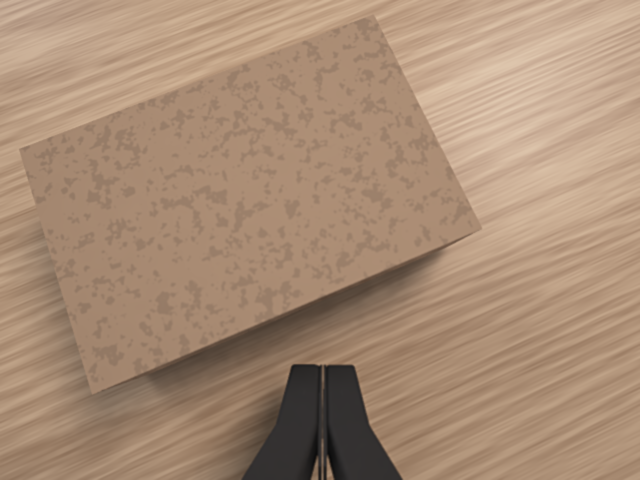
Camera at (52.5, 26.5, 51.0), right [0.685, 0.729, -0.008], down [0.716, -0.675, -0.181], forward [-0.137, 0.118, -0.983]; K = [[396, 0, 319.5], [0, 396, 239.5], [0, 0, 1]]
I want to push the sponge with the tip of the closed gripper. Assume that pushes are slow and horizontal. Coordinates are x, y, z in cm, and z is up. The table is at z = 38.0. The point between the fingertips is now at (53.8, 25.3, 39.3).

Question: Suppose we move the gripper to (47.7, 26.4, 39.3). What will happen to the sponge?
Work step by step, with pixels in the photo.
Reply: The push goes from (322, 379) to (214, 200).
In the photo, it goes mostly up.
The center of mass is at (254, 203).
The push's line passes left of the center of mass.
Pushing up, left of the center of mass, turns it clockwise.
Answer: It slides, and turns clockwise by about 30° (seen from above).
